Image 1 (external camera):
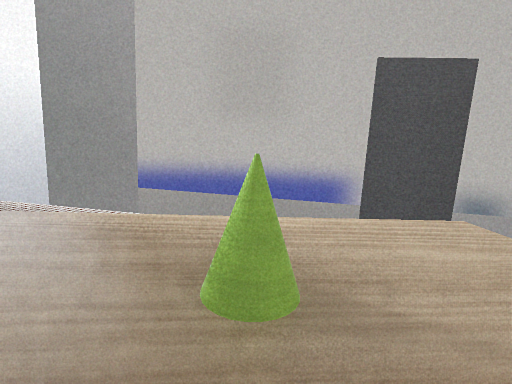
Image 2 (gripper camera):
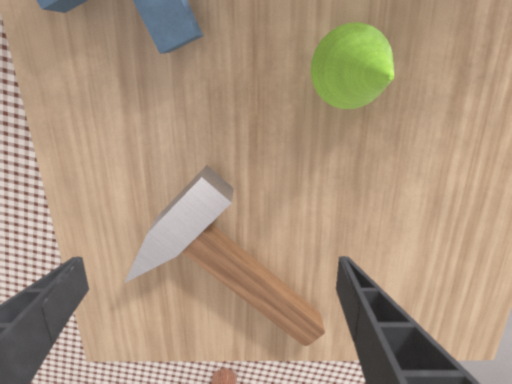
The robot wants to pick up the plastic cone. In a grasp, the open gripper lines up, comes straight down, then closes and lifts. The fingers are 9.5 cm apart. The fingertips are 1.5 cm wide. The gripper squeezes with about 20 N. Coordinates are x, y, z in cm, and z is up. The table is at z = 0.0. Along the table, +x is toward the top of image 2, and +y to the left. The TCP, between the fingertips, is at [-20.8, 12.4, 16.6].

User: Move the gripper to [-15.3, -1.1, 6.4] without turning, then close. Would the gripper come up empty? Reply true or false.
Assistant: true
